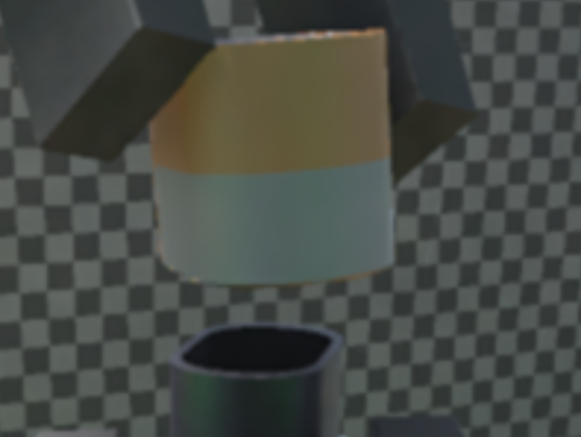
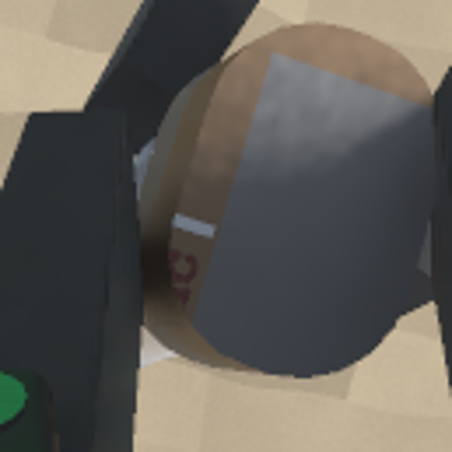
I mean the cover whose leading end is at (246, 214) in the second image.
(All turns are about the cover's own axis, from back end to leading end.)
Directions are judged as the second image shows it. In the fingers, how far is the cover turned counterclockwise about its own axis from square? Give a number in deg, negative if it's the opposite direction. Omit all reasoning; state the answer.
-19
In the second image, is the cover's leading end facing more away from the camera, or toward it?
Away
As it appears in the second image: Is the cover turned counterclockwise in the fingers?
No
